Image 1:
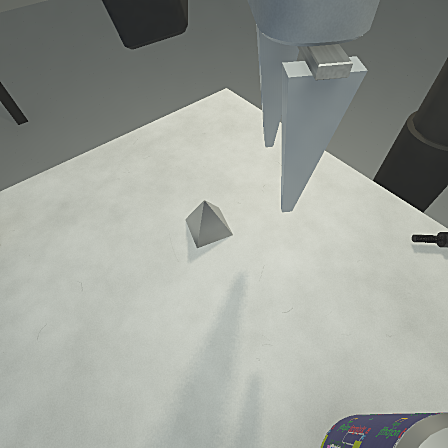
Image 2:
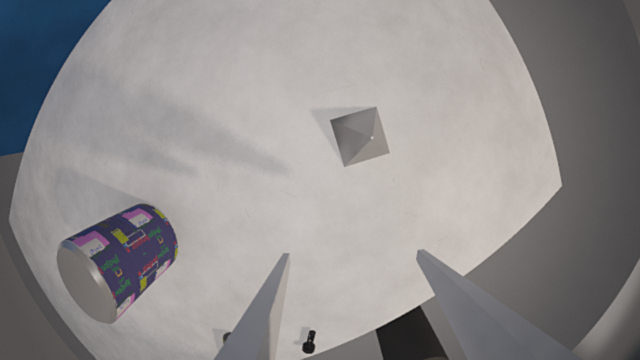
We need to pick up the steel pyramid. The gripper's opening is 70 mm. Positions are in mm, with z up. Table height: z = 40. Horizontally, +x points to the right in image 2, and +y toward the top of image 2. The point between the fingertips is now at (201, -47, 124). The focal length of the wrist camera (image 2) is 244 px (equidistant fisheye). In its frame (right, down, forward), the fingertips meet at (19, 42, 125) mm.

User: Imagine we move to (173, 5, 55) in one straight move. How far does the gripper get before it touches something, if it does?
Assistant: About 82 mm

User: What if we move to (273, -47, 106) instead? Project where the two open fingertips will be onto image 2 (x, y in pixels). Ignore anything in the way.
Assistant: (409, 240) and (493, 232)

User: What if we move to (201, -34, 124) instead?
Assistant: (289, 236) and (419, 233)

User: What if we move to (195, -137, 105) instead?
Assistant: (291, 341) and (380, 338)

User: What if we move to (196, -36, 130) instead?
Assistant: (278, 243) and (415, 241)

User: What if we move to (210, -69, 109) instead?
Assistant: (308, 277) and (415, 272)

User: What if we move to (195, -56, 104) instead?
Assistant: (284, 254) and (395, 252)
